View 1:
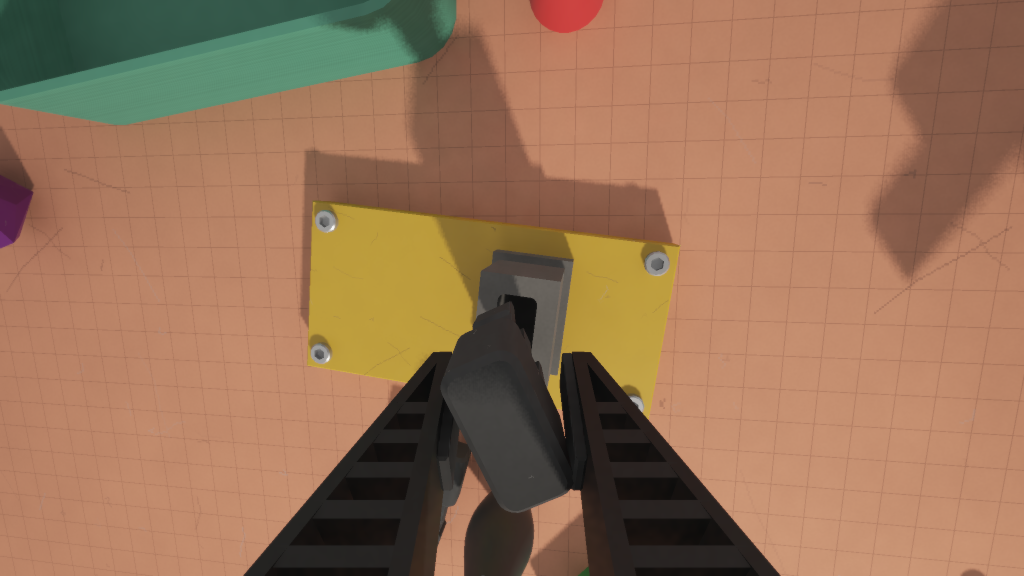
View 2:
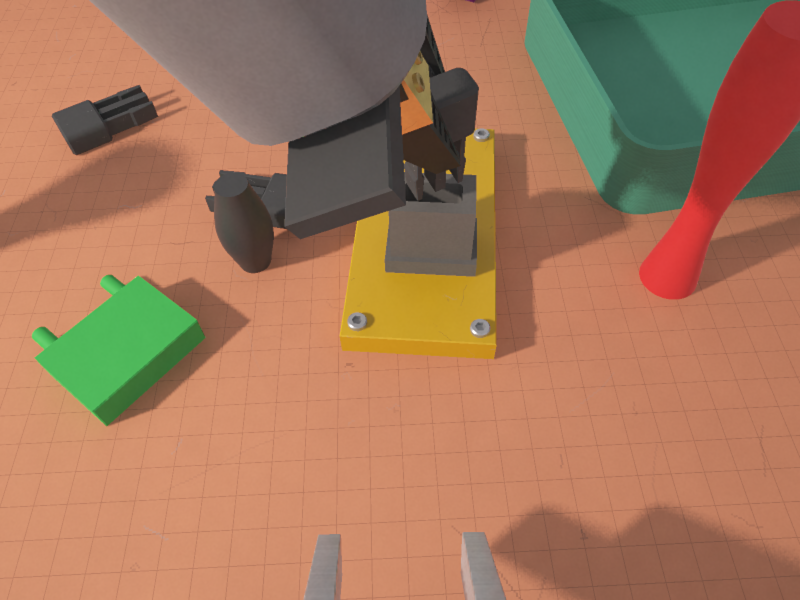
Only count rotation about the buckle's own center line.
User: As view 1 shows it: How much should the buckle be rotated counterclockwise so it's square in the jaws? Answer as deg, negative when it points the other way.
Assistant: -24
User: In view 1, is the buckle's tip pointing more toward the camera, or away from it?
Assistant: away
